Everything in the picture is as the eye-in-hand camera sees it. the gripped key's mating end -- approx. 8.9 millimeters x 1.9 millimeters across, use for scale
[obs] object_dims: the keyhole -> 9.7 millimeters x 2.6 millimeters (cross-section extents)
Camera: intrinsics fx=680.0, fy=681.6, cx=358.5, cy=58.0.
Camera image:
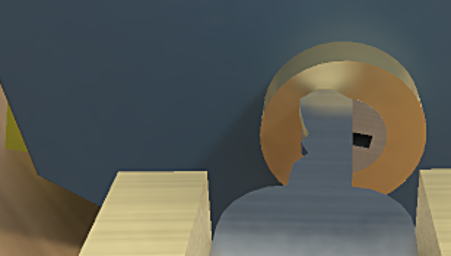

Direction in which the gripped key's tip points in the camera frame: [-0.01, -0.50, 0.87]
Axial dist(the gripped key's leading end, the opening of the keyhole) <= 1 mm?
Yes
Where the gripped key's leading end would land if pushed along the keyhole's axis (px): (325, 93)
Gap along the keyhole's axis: 0.3 mm
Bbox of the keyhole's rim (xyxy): [314, 125, 372, 148]
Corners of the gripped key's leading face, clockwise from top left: (317, 89), (333, 89), (333, 98), (317, 98)
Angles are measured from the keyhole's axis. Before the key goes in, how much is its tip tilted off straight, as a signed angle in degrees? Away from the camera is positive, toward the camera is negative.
-6°
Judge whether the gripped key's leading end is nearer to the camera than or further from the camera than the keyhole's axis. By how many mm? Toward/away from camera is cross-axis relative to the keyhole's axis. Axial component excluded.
Nearer, 8.6 mm
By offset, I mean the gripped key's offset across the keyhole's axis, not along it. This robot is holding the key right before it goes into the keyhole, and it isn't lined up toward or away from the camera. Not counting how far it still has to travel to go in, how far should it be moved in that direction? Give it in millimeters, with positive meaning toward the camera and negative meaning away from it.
-8.6 mm
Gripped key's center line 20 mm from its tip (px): (320, 171)
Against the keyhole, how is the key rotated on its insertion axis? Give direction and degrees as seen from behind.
Anticlockwise 12°
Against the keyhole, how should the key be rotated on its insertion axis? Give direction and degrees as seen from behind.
Clockwise 12°
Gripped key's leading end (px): (325, 94)
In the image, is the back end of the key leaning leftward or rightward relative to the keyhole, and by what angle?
Leftward, 3°
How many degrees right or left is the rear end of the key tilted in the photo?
3° left.
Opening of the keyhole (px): (343, 137)
